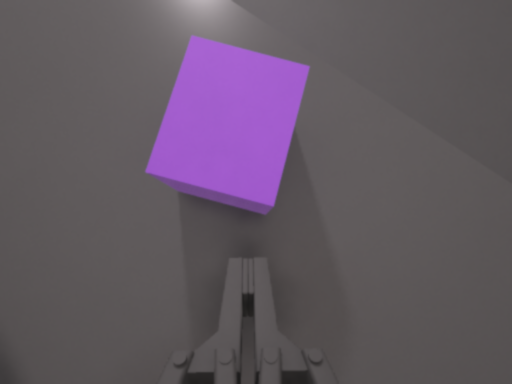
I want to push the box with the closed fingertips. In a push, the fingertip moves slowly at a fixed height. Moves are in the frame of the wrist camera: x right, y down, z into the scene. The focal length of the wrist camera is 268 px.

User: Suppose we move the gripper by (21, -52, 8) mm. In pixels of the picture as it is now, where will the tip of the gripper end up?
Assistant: (287, 169)

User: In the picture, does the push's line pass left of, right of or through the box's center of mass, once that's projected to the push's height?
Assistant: Right of it

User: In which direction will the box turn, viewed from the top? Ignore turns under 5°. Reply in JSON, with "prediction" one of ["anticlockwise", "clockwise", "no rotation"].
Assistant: {"prediction": "anticlockwise"}
